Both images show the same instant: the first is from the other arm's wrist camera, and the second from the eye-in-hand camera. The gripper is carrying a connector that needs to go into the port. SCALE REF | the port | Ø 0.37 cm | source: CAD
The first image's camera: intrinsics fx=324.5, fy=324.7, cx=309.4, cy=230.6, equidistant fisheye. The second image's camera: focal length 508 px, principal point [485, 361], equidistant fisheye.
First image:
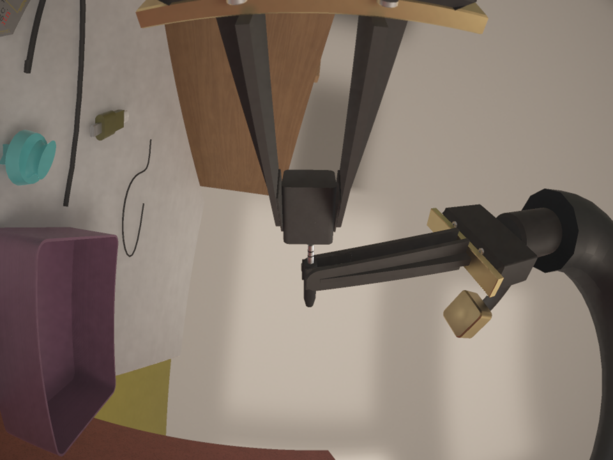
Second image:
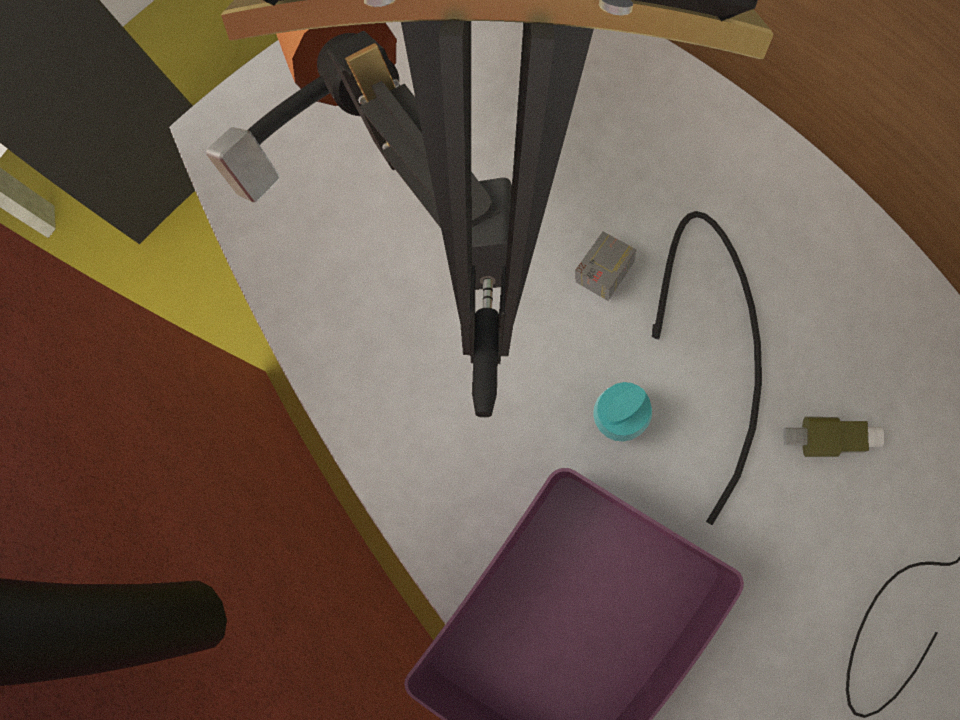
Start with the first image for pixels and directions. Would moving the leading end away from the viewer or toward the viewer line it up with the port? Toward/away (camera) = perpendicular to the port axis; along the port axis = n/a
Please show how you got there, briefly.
The first image: leading end at [310, 243], port at [294, 236]
The second image: leading end at [488, 280], port at [487, 280]
Let g be the gap along the axis, d the offset away from the first image's camera, and s the offset to the right in the first image
s ≈ 9.1 mm
In the first image it looks 4.3 mm out along the axis: 0.81 g - 0.59 d + 0.02 s = 4.3
In the second image it looks 0.2 mm across the axis (right is positive): 0.97 d - 0.23 s = 0.2
Solving: g = 6.8 mm, d = 2.4 mm
So: toward
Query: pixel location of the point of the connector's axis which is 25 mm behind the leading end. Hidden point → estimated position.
[310, 276]
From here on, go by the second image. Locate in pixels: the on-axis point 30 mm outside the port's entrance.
[485, 350]
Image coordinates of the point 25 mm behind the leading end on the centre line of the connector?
[486, 342]
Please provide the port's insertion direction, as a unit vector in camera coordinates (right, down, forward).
[0.03, -0.89, 0.46]
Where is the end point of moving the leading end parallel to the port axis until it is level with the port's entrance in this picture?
[488, 265]
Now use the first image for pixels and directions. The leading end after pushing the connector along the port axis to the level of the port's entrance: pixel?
[311, 233]
